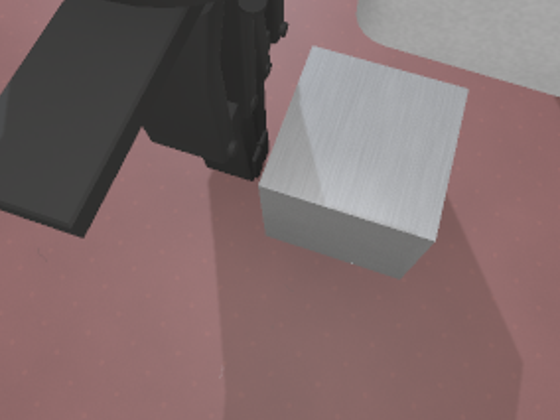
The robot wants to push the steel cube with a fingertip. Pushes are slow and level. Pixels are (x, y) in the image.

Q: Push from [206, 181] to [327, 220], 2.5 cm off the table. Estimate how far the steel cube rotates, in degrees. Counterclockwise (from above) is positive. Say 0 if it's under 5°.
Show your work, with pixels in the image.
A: In the image, it goes mostly right.
The center of mass is at [358, 168].
The push's line passes below the center of mass.
Pushing right, below the center of mass, turns it counterclockwise.
Answer: 29
